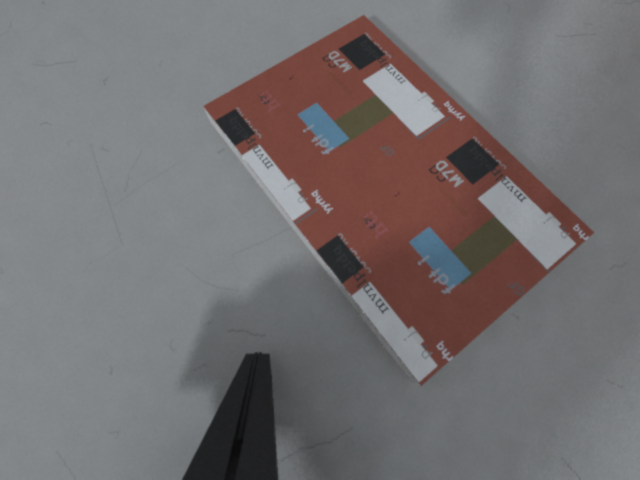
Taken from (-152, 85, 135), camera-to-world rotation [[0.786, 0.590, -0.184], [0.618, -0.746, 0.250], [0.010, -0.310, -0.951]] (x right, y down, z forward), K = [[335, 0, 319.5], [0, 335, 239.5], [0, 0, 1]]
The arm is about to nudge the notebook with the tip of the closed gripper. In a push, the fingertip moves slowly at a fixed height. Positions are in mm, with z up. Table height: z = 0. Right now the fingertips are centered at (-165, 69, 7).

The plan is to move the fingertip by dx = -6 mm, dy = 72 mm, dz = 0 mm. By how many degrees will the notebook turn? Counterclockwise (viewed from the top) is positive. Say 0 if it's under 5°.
0

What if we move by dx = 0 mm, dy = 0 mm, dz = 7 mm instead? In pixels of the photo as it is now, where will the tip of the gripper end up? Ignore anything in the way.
(256, 362)
